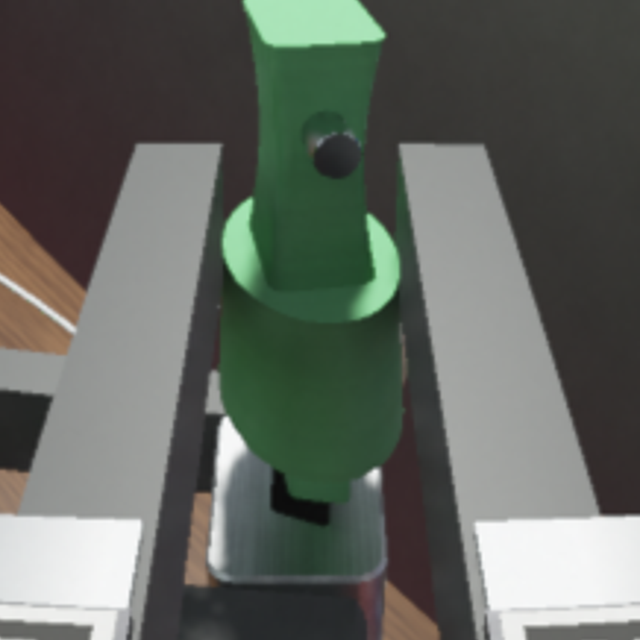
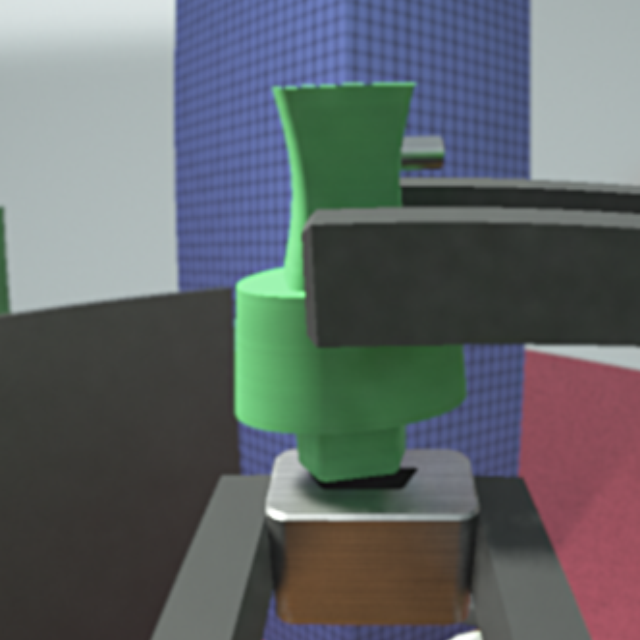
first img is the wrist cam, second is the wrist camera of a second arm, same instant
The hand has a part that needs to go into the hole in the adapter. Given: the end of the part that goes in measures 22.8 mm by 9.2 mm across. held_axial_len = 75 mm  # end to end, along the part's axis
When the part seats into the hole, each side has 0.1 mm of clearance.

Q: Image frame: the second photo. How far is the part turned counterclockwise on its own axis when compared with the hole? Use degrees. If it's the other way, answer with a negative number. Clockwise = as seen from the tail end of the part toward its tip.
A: 11.3
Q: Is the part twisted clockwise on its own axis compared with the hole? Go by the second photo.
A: no
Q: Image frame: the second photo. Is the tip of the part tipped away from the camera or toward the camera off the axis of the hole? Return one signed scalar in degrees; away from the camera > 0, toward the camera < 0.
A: -0.5
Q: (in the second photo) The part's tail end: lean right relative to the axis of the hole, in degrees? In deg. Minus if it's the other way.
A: -1.6
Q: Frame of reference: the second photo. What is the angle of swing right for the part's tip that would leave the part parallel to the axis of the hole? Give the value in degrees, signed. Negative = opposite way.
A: -1.6
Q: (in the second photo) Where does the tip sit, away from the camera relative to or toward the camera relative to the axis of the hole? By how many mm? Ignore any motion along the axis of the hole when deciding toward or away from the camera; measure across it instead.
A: away, 1.4 mm
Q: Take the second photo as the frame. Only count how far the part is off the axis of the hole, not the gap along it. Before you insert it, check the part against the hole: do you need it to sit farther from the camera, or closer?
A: Closer
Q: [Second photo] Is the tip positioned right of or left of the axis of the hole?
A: left
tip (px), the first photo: (308, 463)
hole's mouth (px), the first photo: (300, 477)
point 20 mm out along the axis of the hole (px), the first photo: (299, 379)
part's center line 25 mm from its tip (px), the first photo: (309, 334)
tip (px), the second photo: (355, 466)
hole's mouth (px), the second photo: (362, 478)
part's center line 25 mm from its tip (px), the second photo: (351, 351)
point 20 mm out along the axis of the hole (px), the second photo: (362, 387)
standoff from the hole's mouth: 1.9 mm
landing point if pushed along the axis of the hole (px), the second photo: (355, 474)
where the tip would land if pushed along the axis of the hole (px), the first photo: (308, 472)
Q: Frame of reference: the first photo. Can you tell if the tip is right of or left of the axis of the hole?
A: right
